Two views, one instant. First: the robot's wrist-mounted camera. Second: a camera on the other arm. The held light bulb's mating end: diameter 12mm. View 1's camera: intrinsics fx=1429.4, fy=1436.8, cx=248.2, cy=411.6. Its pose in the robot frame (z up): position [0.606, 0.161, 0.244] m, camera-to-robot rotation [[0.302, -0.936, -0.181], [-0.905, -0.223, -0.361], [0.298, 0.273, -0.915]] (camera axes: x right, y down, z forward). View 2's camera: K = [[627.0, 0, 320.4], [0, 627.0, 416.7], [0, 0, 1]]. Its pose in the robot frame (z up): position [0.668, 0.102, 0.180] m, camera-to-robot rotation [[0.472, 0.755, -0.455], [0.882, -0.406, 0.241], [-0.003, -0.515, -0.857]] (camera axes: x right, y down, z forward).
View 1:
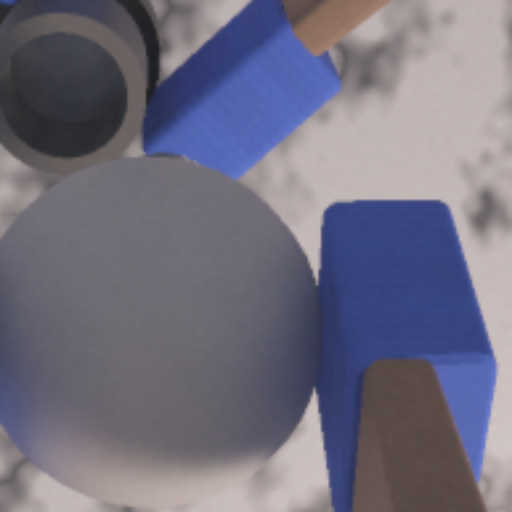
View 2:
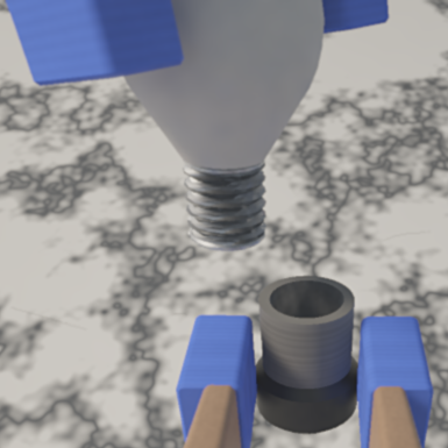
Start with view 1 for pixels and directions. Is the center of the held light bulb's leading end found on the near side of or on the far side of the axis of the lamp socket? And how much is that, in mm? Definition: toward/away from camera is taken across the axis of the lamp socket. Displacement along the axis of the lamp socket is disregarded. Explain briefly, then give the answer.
View 1: leading end at (163, 210), lamp socket at (64, 96)
View 2: leading end at (227, 236), lamp socket at (306, 298)
Let g be the gap along the axis, d the offset away from view 1's camera, and s the offset to the right in view 1
s ≈ 10.5 mm
In view 1 it looks 8.1 mm out along the axis: 0.28 g + 0.95 d - 0.12 s = 8.1
In view 2 it looks 9.4 mm out along the axis: 0.87 g + 0.38 d - 0.32 s = 9.4
Solving: g = 11.9 mm, d = 6.3 mm
Answer: Far side, 6.3 mm

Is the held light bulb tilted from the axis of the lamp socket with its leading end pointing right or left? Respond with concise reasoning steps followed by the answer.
Leading end at (163, 210)
30 mm back along its center line: (149, 346)
If it were straight, that would be at (165, 349)
The difference has a component of 16.5 px left
At about 13.13 px/mm, that's 16.5 / 13.13 = 1.3 mm
Its rear end leans asin(1.3 / 30) = 2° that way, so its leading end points right
Answer: Right

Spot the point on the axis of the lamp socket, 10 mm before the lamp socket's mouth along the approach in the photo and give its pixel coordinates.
(57, 127)

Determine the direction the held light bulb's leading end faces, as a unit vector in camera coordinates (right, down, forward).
[-0.02, -0.47, 0.88]

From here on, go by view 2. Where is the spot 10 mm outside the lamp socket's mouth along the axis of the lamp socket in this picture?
(306, 243)

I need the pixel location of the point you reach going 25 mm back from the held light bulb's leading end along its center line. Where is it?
(218, 50)

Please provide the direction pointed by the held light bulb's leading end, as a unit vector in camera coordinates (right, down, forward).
[-0.05, 0.77, 0.63]

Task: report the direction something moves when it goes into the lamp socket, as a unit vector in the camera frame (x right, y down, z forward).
[-0.01, 0.76, 0.65]

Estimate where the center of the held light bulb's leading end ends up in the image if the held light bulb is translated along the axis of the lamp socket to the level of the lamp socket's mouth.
(234, 304)

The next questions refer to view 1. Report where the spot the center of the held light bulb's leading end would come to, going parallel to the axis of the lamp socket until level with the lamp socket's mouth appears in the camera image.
(163, 168)

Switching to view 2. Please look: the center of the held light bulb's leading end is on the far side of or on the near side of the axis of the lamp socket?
Near side

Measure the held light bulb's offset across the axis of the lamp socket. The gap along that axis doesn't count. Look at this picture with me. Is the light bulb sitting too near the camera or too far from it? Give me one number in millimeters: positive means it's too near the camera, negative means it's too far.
+1.3 mm
